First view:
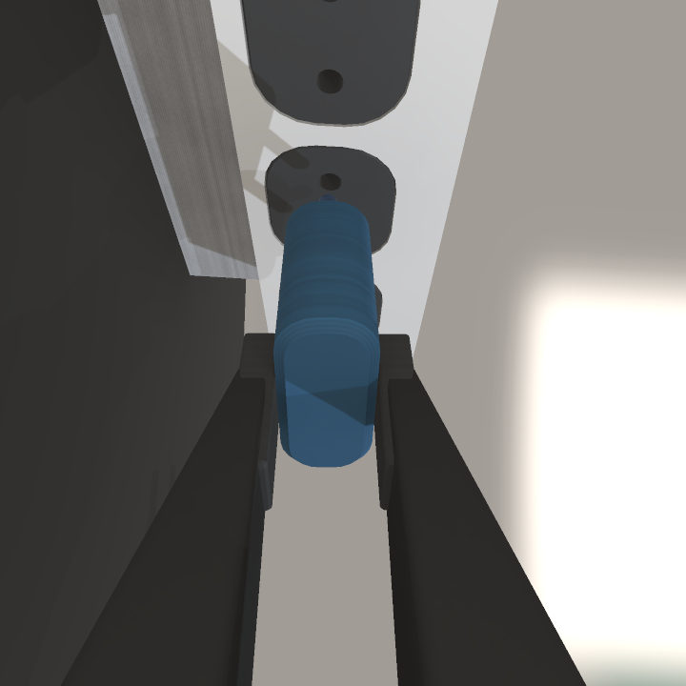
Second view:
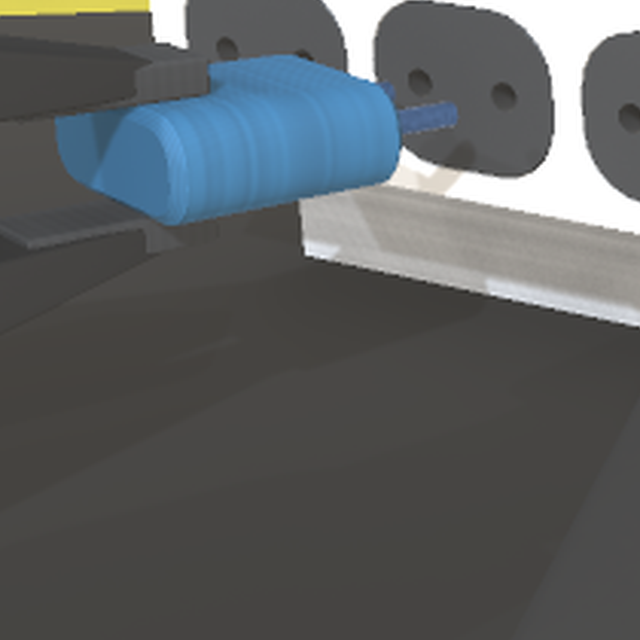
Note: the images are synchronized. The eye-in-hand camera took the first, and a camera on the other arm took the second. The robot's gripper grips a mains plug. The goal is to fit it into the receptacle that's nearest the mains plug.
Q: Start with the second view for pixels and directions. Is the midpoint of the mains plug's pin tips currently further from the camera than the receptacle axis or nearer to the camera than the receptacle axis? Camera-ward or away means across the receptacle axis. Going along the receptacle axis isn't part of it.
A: further
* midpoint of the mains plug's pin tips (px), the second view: (421, 102)
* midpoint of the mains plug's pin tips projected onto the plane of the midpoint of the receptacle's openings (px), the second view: (456, 88)
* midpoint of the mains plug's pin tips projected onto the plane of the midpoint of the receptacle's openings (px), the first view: (330, 206)
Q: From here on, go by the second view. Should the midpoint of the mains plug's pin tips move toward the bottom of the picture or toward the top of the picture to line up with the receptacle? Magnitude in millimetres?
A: down, 1 mm
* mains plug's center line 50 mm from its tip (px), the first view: (326, 382)
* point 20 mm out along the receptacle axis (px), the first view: (324, 270)
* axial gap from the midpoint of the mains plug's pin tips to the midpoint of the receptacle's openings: 10 mm
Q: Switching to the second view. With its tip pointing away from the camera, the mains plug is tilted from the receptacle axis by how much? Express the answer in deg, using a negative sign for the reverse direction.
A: -13.0
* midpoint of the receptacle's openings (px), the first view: (330, 209)
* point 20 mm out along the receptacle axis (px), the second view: (389, 119)
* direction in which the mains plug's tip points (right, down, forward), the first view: [-0.02, -0.68, 0.73]
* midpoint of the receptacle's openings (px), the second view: (461, 90)
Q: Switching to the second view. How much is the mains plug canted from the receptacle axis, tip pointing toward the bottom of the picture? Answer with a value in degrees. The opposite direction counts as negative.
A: +10.7
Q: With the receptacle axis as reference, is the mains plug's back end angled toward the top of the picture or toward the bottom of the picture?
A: up
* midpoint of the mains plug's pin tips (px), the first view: (327, 235)
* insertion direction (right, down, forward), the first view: [0.06, -0.86, 0.51]
